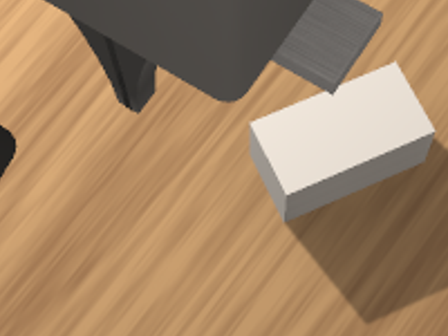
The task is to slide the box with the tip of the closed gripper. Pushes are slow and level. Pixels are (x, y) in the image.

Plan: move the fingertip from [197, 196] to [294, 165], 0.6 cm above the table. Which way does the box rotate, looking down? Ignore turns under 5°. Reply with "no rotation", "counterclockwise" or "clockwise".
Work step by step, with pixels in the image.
In the image, it goes mostly right.
The center of mass is at [339, 142]. Projected to the push's height, it's at [337, 151].
The push's line passes through the center of mass.
Pushing right, through the center of mass, slides it with almost no turn.
Answer: no rotation
